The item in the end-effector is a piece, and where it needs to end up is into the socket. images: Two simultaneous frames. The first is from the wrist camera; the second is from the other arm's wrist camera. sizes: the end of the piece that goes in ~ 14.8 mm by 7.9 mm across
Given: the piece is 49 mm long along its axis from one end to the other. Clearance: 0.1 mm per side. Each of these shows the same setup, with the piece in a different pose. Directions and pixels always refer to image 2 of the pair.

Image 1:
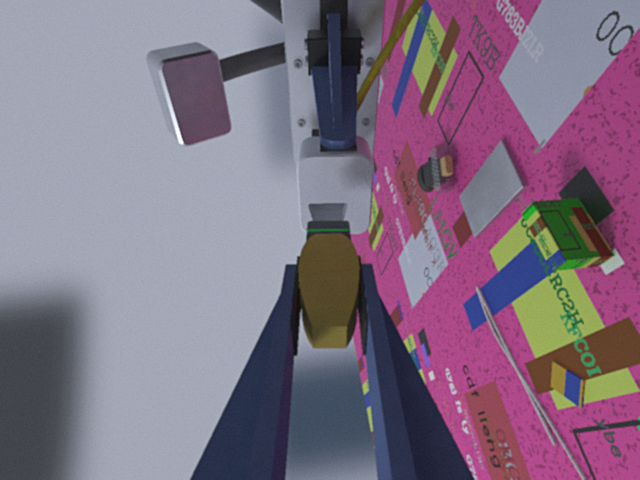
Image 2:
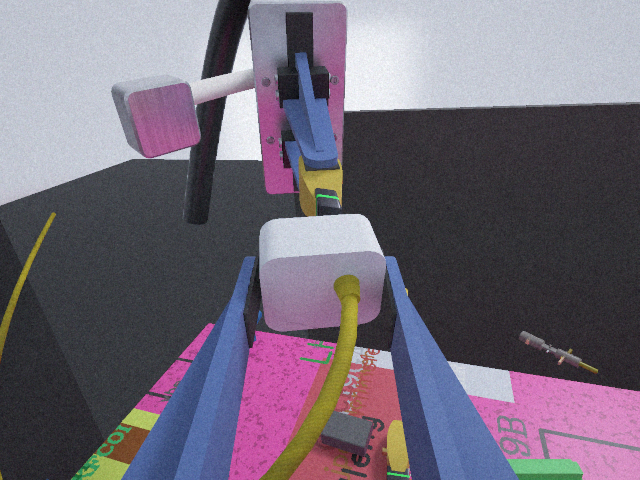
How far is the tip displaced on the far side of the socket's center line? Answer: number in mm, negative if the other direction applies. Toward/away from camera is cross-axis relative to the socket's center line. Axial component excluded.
0.0
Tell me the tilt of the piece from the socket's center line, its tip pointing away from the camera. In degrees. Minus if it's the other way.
0

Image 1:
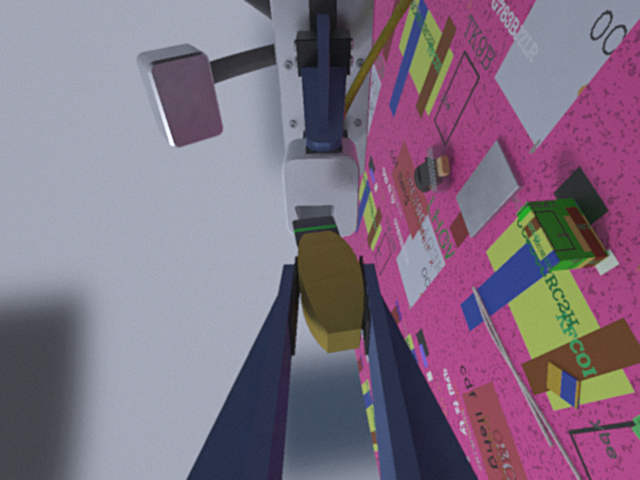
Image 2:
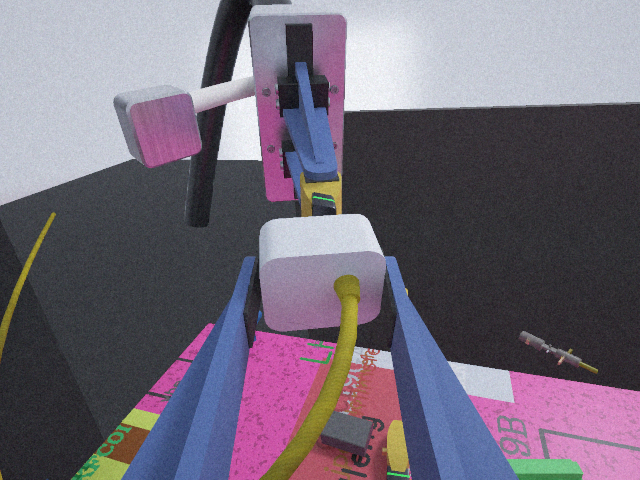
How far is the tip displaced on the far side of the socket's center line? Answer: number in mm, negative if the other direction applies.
-0.7
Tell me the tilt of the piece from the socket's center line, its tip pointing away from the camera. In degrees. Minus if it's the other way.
-11

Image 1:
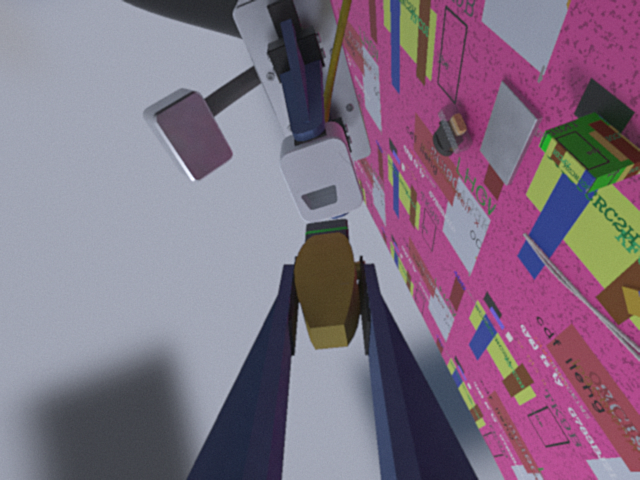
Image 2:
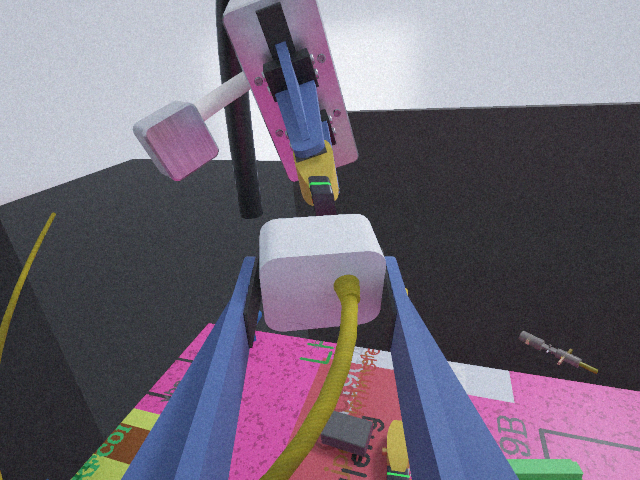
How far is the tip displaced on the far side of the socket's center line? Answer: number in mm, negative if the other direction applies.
1.6
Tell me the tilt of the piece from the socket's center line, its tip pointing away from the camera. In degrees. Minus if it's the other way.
3

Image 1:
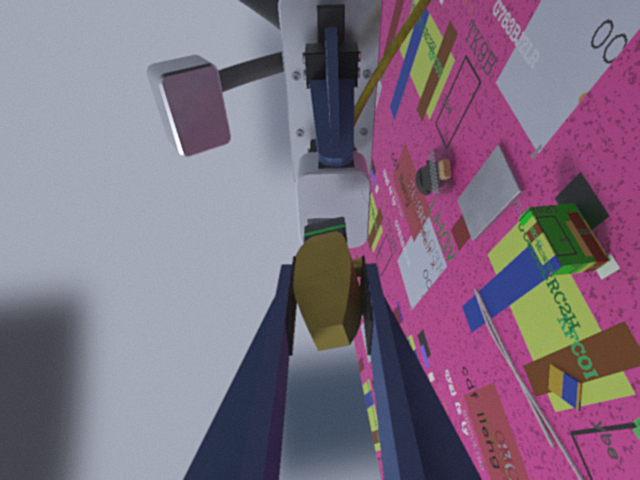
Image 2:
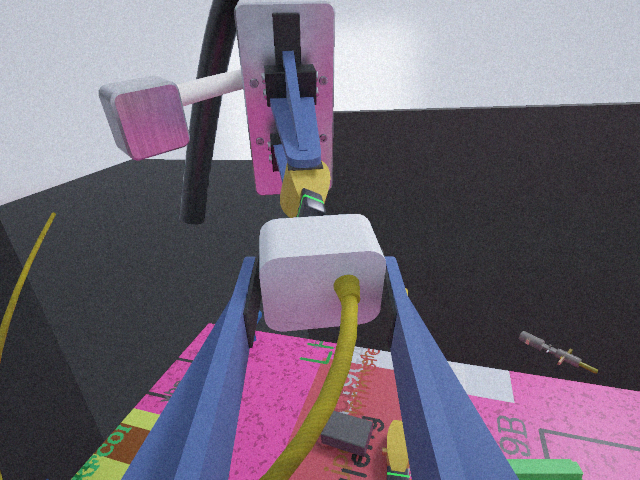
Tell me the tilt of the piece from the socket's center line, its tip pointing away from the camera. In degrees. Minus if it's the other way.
0

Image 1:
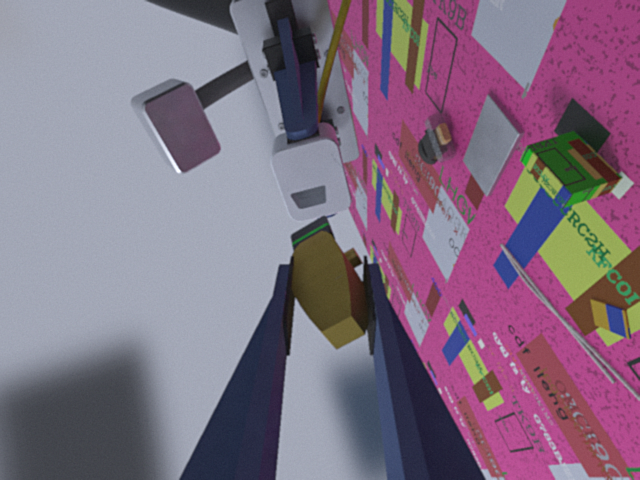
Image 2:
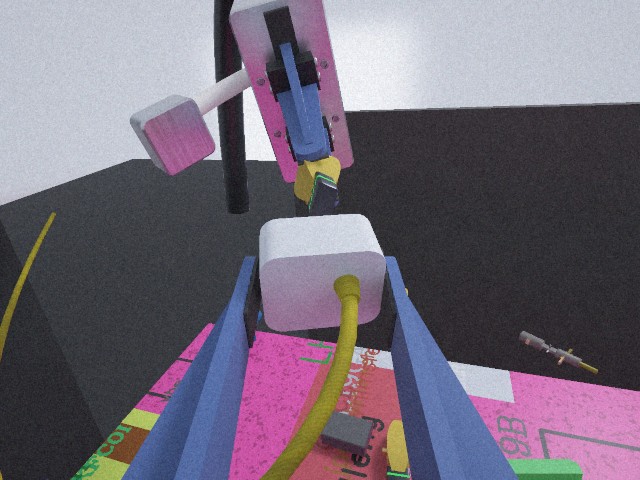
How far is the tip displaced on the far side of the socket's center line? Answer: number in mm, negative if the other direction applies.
0.0
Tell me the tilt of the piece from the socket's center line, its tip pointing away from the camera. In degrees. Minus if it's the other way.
-7
